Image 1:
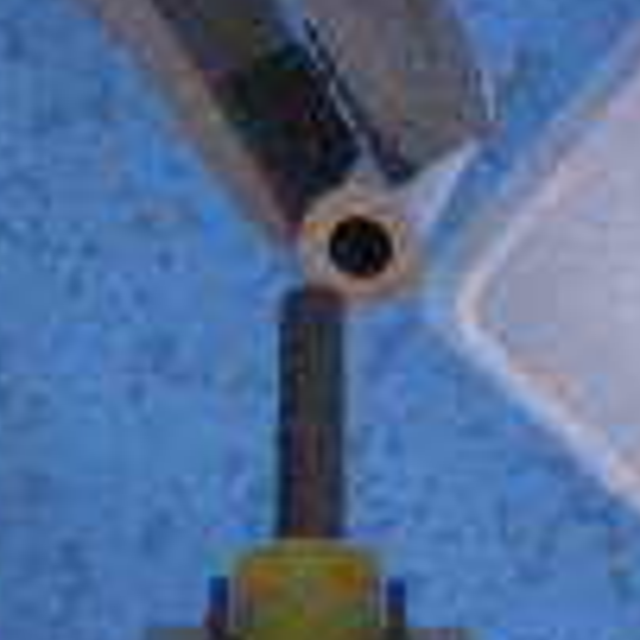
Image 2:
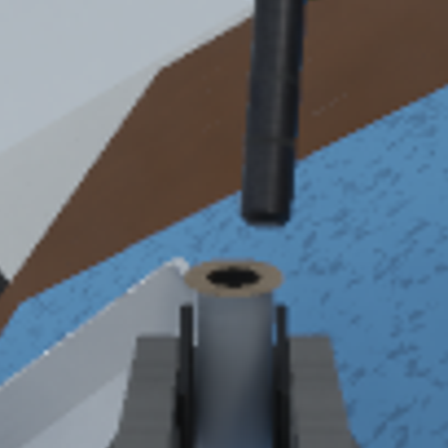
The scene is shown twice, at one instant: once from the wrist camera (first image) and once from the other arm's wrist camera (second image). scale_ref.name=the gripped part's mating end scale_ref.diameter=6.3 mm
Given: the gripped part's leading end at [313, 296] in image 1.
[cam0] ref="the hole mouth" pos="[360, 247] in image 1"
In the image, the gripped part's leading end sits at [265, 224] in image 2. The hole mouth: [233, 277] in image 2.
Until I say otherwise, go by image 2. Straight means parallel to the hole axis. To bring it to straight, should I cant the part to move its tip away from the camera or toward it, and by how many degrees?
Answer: Tip away from the camera, 31°
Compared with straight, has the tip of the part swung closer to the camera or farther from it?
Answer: closer
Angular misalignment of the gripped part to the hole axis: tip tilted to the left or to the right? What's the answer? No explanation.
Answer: left
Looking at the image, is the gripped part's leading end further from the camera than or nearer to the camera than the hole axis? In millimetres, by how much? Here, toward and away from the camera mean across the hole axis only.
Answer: further, 0.4 mm
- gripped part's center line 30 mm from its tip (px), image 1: [308, 573]
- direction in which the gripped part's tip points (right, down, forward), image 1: [0.02, -0.91, 0.42]
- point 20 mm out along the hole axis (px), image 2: [233, 113]
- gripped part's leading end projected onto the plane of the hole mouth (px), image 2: [264, 276]
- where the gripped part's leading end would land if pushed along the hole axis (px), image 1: [331, 267]
